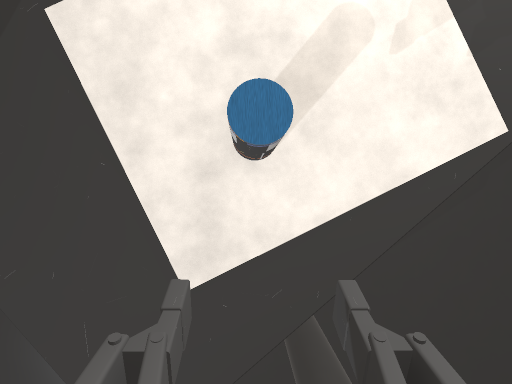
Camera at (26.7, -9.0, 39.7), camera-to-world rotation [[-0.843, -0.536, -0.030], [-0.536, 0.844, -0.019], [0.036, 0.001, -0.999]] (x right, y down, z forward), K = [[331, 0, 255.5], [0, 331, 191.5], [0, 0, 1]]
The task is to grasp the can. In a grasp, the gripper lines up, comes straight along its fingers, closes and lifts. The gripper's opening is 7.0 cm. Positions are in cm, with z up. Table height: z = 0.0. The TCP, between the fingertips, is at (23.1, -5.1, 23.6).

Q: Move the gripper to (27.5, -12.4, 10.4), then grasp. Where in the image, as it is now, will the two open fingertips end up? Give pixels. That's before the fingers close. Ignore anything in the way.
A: (217, 154) and (296, 155)

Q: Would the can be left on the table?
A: Yes

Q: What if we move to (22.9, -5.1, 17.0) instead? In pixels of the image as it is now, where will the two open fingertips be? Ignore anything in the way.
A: (209, 270) and (311, 270)

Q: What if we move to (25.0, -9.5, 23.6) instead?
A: (207, 201) and (350, 203)

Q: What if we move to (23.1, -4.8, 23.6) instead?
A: (188, 304) and (331, 304)

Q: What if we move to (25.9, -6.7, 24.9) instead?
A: (152, 244) and (309, 245)

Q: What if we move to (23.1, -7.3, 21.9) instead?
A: (218, 253) and (348, 254)

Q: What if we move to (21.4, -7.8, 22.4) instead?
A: (249, 265) and (381, 265)

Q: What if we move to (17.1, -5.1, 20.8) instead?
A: (288, 339) and (408, 339)

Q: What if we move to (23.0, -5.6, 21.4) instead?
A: (204, 280) and (330, 280)
